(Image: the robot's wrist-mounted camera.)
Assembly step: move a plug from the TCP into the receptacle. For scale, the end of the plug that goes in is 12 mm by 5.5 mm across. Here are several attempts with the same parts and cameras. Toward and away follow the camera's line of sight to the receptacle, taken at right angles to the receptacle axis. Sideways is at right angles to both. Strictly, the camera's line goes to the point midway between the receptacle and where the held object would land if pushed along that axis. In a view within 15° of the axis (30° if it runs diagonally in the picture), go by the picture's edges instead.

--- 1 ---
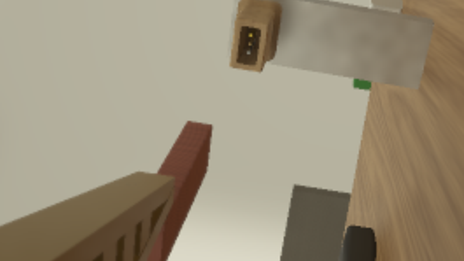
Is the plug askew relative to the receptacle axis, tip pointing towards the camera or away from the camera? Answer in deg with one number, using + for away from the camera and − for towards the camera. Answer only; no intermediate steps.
0
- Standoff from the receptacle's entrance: 53 mm

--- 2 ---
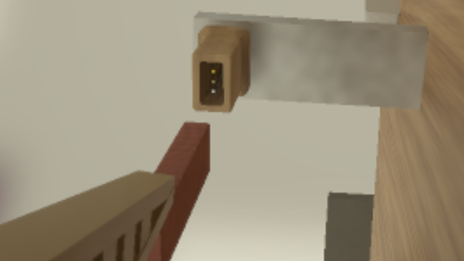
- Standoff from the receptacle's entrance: 28 mm

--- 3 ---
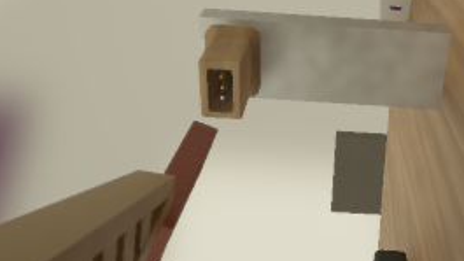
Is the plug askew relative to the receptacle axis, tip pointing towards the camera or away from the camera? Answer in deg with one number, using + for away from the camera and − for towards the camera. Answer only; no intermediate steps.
6
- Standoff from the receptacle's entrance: 20 mm

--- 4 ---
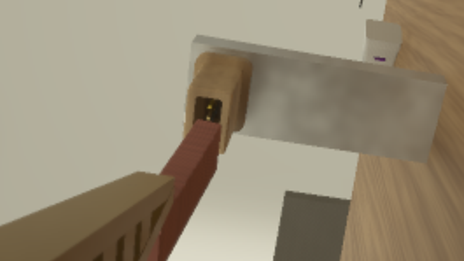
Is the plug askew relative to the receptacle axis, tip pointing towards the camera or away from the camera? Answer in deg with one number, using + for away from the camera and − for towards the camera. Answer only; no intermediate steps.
-3
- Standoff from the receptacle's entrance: 12 mm

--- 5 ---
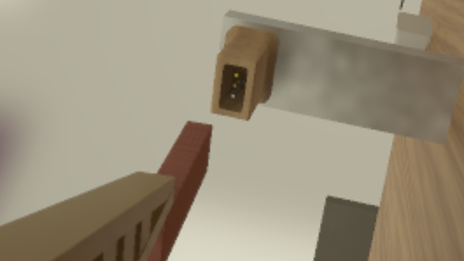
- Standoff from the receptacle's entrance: 22 mm

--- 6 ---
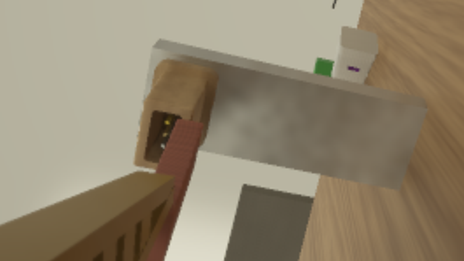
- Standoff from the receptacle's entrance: 0 mm

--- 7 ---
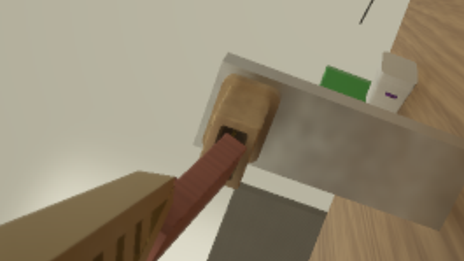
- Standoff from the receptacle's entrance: 2 mm

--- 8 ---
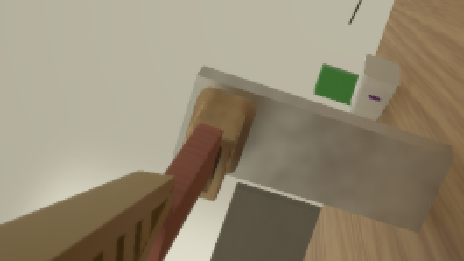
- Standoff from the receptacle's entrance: 2 mm
